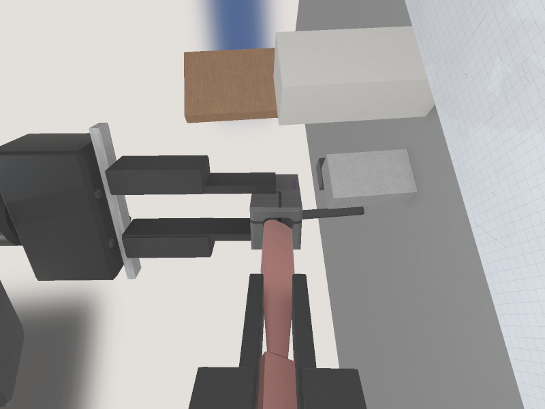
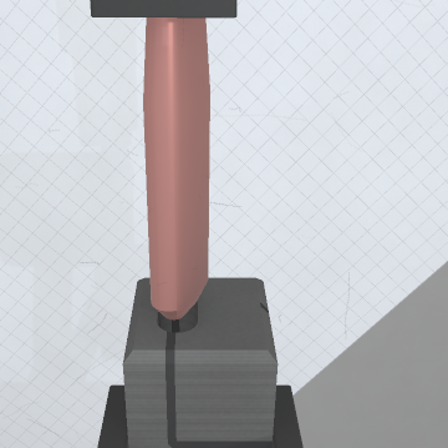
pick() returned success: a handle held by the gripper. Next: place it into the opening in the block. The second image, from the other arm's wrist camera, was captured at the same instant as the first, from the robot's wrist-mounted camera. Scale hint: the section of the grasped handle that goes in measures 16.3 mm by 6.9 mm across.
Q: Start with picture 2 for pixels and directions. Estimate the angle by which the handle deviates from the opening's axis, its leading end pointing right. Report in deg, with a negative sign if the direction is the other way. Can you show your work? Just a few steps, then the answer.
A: Leading end at (180, 306)
50 mm back along its center line: (177, 50)
If it were straight, that would be at (176, 49)
The difference has a component of 1.0 px right
At about 6.1 px/mm, that's 1.0 / 6.1 = 0.2 mm
Its tail end leans asin(0.2 / 50) = 0° that way
Final answer: 0
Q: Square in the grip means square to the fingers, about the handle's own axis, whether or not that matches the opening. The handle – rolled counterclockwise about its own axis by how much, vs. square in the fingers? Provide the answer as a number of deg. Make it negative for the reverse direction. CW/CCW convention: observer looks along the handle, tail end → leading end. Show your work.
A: Across its leading end, its midline runs from (171, 304) to (189, 309)
Square in the fingers, that would run from (170, 306) to (191, 306)
So it's rolled about 26° clockwise
Final answer: -26
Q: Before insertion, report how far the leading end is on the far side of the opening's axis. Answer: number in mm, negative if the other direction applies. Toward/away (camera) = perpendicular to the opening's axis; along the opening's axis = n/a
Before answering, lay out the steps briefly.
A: Picture 2: leading end at (180, 306), opening at (178, 307)
Picture 1: leading end at (278, 224), opening at (278, 224)
Let g be the gap along the axis, d the offset away from picture 2's camera, and s the offset to the right in picture 2
s ≈ 0.5 mm
In picture 2 it looks 0.1 mm out along the axis: 0.83 g + 0.55 d = 0.1
In picture 1 it looks -0.1 mm across the axis (right is positive): 1.0 d + 0.03 s = -0.1
Solving: g = 0.2 mm, d = -0.1 mm
Final answer: -0.1
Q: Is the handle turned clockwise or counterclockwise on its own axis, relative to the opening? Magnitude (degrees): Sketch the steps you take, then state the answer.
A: Across its leading end, its midline runs from (171, 304) to (189, 309)
Matched to the opening, that would run from (170, 306) to (191, 306)
So it's rolled about 26° clockwise
Final answer: 26° clockwise
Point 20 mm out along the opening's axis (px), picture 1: (278, 244)
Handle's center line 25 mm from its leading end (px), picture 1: (278, 251)
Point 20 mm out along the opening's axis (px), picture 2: (176, 216)
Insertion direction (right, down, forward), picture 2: [0.00, 0.89, 0.45]
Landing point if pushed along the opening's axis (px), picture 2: (180, 307)
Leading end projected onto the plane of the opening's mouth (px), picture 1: (278, 224)
